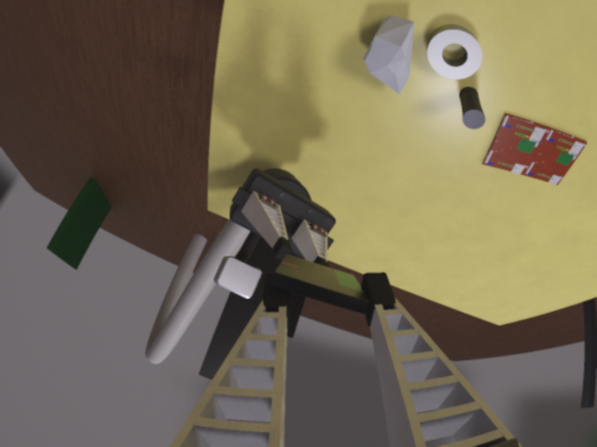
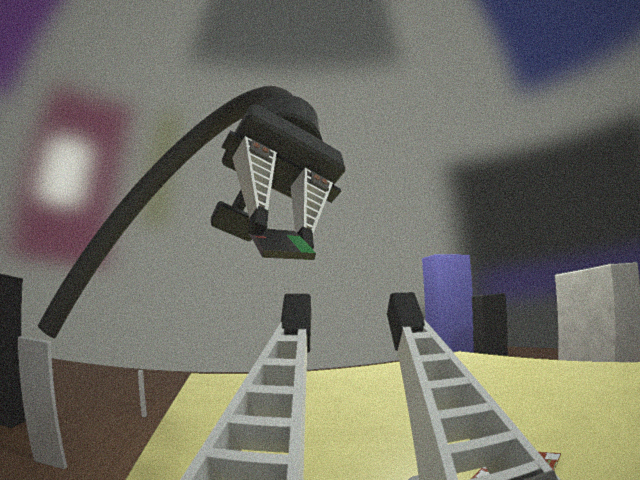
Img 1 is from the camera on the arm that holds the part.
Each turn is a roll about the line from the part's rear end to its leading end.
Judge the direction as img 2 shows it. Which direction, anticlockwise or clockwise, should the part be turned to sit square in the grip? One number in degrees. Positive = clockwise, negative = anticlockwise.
18.0
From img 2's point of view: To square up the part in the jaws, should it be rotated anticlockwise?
No
